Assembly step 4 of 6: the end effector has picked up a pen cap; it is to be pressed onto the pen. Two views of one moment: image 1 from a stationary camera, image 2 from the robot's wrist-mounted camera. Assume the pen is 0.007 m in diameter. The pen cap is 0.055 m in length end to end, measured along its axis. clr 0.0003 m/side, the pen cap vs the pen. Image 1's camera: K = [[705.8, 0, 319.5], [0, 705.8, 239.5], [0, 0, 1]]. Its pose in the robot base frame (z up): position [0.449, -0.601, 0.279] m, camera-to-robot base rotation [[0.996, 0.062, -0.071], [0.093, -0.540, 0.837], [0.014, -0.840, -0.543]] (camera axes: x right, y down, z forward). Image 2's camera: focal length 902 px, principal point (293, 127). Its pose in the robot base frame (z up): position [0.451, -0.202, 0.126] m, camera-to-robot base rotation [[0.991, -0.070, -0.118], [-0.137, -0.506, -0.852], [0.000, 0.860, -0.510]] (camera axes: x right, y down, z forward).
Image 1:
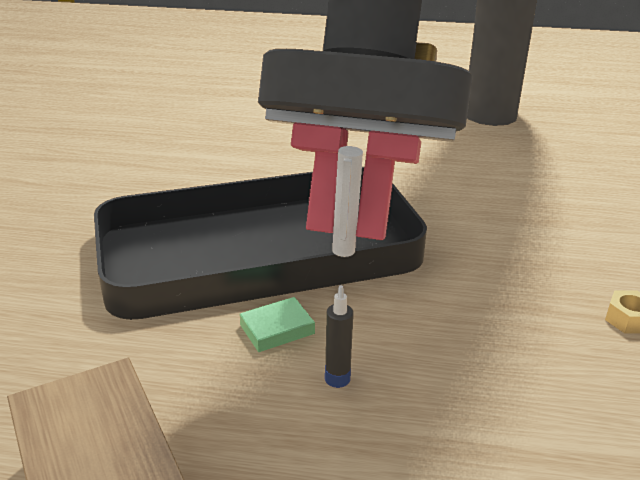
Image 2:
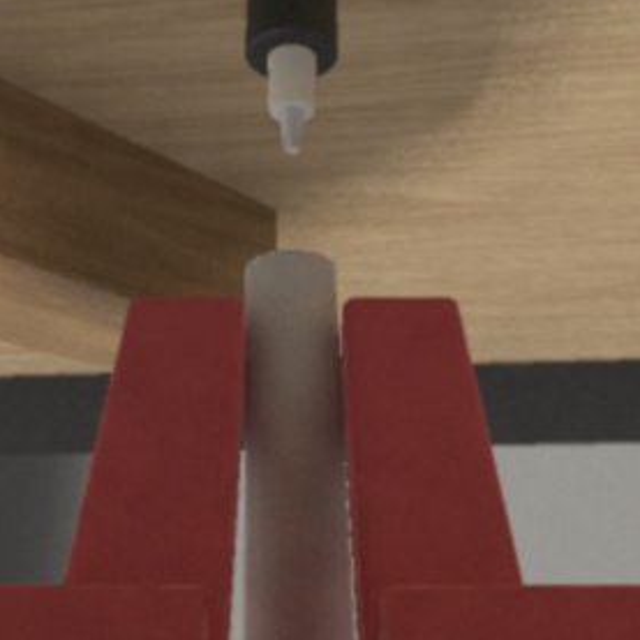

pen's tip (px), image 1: (341, 286)
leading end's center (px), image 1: (343, 250)
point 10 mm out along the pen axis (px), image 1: (341, 270)
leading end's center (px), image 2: (290, 267)
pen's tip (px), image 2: (291, 149)
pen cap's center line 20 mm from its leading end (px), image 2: (294, 430)
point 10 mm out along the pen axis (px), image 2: (291, 214)
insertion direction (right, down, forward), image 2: [0.00, -0.86, 0.51]
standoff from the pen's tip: 19 mm
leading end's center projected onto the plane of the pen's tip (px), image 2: (290, 134)
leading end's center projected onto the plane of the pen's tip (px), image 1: (342, 281)
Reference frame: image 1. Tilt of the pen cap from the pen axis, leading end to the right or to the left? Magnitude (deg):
2° left
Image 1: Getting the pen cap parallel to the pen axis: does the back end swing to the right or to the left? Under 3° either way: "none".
none
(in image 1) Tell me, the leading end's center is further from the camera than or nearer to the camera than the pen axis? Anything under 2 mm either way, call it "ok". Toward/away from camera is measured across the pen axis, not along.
further
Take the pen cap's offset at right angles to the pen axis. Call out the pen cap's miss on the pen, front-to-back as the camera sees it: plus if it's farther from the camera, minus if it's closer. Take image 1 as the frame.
+4 mm
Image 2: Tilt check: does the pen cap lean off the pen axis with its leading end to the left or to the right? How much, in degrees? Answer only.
1° left
